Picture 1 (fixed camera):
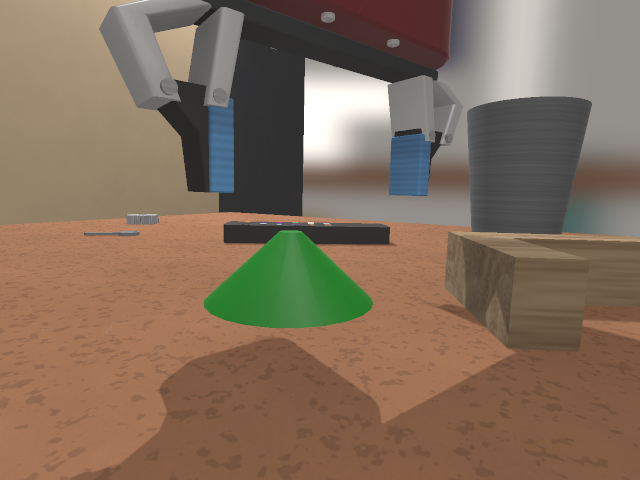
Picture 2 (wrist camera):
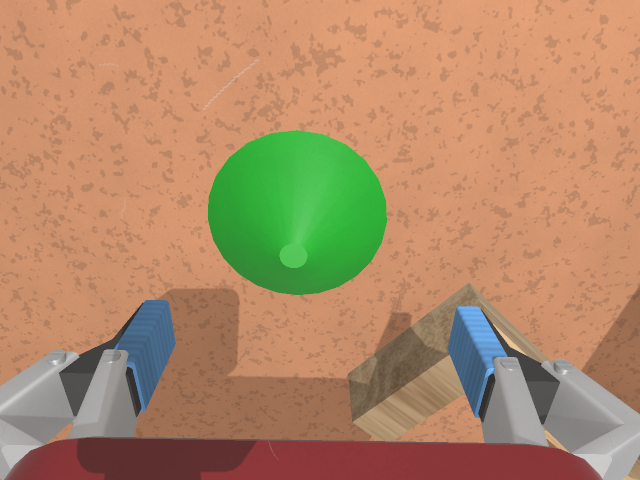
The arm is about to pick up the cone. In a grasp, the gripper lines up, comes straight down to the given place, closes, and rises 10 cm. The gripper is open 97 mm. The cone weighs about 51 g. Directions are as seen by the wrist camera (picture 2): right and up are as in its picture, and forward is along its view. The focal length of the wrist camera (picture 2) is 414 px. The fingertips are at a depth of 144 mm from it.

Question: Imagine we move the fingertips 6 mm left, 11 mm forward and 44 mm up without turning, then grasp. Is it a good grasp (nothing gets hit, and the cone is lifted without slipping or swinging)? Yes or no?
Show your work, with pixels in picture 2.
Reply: Open fingertips: (167, 198) and (426, 204)
Their height above the table: 19 mm
Way in: clear.
The fingers overlap it by 9 mm from their tips.
They meet a corner or a slope.
That's too steep for friction to hold.
Answer: No
